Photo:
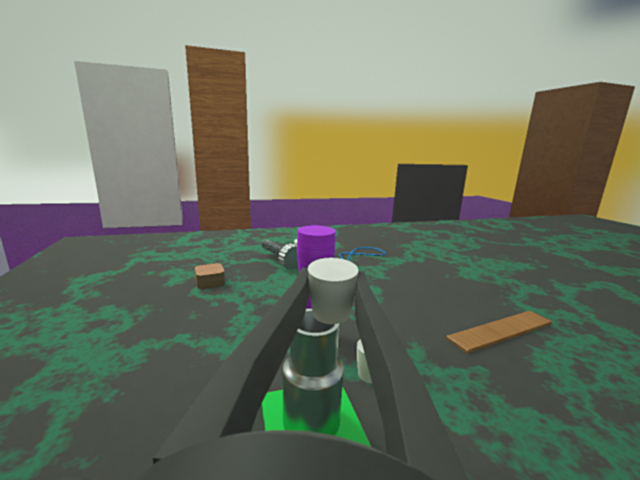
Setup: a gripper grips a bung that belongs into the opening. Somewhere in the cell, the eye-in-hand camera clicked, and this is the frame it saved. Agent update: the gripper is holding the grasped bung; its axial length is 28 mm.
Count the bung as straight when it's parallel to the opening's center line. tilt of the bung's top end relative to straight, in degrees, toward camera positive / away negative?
+4.8°

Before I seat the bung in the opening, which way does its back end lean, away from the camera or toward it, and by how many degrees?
Toward the camera, by 4.8 degrees.

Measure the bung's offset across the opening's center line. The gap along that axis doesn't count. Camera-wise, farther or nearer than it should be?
Nearer

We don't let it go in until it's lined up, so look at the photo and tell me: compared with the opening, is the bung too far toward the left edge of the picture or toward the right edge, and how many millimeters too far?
Toward the right edge, 9.7 mm
